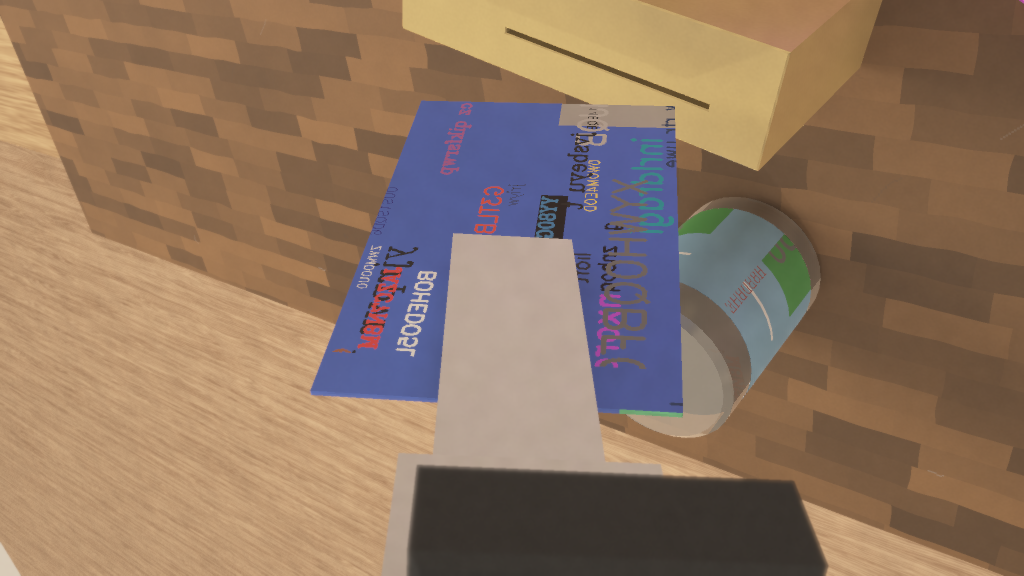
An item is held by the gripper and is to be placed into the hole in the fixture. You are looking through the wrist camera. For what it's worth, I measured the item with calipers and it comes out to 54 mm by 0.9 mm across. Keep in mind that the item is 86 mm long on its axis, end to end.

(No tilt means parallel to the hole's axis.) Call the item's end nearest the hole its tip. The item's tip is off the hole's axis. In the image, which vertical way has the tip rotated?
Up
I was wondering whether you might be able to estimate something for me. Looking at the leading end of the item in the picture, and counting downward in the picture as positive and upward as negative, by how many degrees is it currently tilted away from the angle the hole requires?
-21°
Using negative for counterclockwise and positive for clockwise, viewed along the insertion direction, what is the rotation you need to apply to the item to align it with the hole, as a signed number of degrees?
+6°
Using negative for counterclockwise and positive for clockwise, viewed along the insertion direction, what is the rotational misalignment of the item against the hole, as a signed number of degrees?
-6°
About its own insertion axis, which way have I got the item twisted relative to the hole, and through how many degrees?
Counterclockwise, through 6 degrees.
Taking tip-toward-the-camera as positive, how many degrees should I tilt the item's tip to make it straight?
21 degrees
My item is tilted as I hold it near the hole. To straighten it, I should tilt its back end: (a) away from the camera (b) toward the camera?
a
